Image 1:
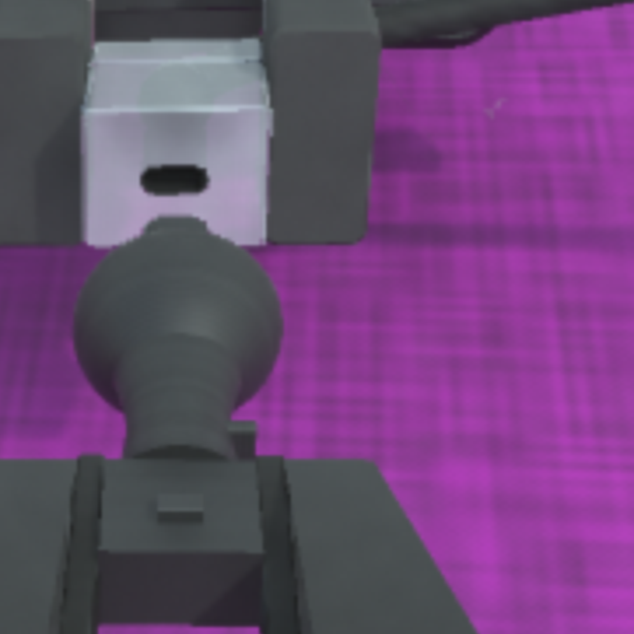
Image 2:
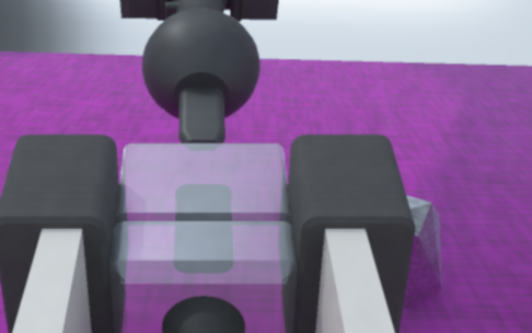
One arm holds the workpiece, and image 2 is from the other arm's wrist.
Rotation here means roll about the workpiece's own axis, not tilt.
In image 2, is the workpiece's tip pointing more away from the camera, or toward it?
Toward
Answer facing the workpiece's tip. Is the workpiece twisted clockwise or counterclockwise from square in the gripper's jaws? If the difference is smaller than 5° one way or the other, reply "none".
none
